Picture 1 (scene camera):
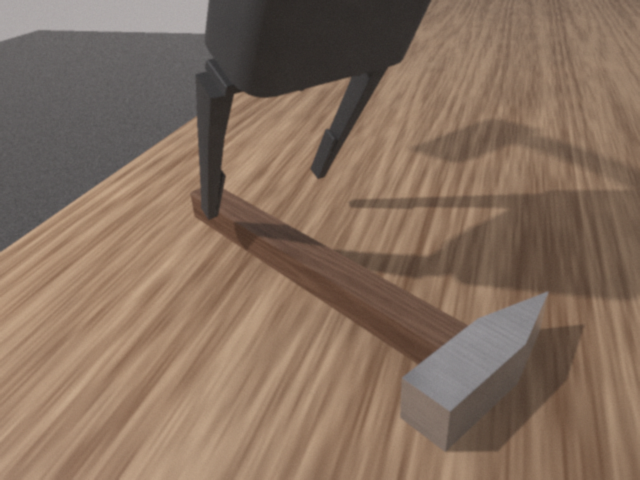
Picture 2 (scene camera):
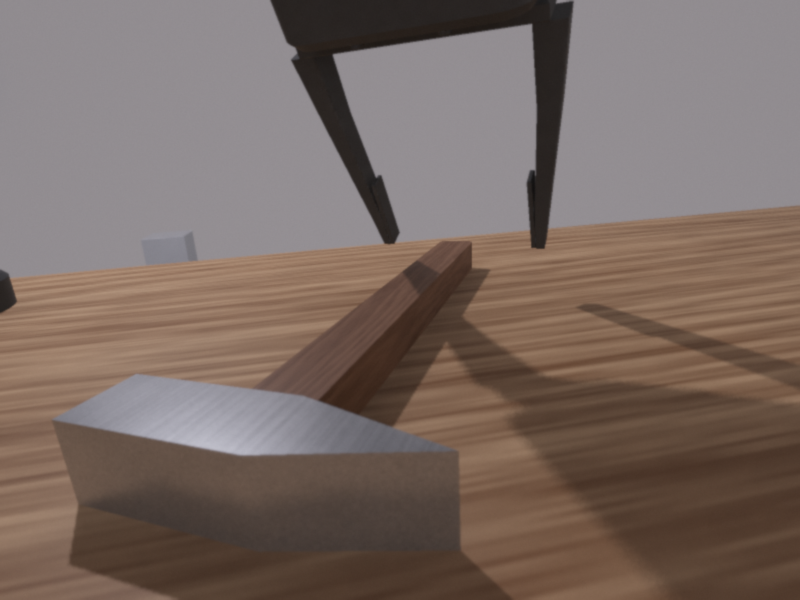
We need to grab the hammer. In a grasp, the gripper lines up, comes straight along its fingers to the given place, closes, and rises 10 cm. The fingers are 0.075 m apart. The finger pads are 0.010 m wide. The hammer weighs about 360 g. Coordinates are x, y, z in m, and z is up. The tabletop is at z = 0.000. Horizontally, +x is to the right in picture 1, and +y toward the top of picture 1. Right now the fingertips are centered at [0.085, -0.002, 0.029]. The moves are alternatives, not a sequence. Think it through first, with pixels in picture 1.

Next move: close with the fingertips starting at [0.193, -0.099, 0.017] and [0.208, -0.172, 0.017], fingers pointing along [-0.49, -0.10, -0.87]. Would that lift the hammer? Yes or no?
Open fingertips: [468, 293] and [552, 407]
Their height above the table: 0.017 m
Way in: clear.
The fingers overlap it by 0.010 m from their tips.
Width at the pads: 0.028 m
Once gripped, the pads press on it about 10° from head-on.
Weight: about 360 g
Center of mass: [447, 348]
The pads can hold that.
Answer: Yes

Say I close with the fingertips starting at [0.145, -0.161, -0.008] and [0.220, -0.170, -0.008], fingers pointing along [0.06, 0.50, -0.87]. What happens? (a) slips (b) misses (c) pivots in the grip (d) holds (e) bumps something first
Open fingertips: [384, 432] and [567, 444]
Their height above the table: -0.008 m
Way in: a finger hits the table at [377, 439].
Answer: e

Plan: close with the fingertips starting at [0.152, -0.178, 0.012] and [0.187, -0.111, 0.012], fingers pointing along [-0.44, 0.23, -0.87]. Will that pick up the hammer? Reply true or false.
Open fingertips: [407, 433] and [460, 318]
Their height above the table: 0.012 m
Way in: clear.
The fingers overlap it by 0.016 m from their tips.
Width at the pads: 0.059 m
Once gripped, the pads press on it about 20° from head-on.
Weight: about 360 g
Center of mass: [447, 348]
The pads can hold that.
Answer: true
